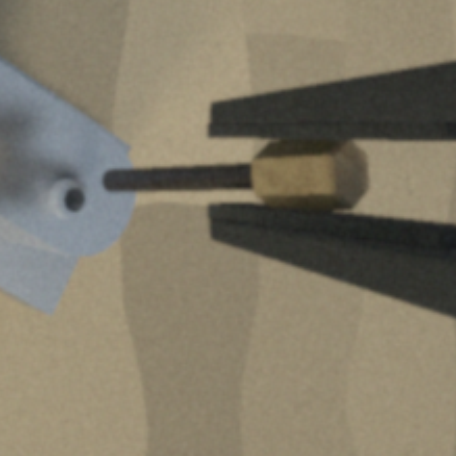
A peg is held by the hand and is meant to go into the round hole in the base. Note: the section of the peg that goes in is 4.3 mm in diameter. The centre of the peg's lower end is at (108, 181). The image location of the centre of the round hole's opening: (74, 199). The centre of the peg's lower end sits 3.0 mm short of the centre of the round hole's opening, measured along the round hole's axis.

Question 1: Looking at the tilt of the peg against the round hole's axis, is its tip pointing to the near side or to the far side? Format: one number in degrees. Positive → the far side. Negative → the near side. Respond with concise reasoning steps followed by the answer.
If it were straight, the peg would be seen about 35° from end-on
It's seen about 44° from end-on
Its tail end leans 44 - 35 = 9° to the far side, so its tip points to the near side
Answer: -9

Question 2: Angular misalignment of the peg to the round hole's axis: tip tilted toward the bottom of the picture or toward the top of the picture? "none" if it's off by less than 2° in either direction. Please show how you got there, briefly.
Tip at (108, 181)
30 mm back along its center line: (244, 176)
If it were straight, that would be at (222, 191)
The difference has a component of 17.9 px toward the top of the picture
At about 6.54 px/mm, that's 17.9 / 6.54 = 2.7 mm
Its tail end leans asin(2.7 / 30) = 5° that way, so its tip points toward the bottom of the picture
Answer: Down

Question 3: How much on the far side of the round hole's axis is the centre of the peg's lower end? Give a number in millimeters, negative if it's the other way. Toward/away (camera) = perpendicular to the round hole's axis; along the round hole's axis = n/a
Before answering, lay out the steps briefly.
Tip at (108, 181), round hole at (74, 199)
Gap along the axis ≈ 3.0 mm
Pushed straight in, it lands at (99, 180)
Its miss has a component of 22.6 px to the far side
Scale that way ≈ 4.6 px/mm
Offset = 22.6 / 4.6 = 4.9 mm
Answer: 4.9
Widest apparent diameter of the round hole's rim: 25 px
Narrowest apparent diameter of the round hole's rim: 21 px
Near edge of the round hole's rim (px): (63, 198)
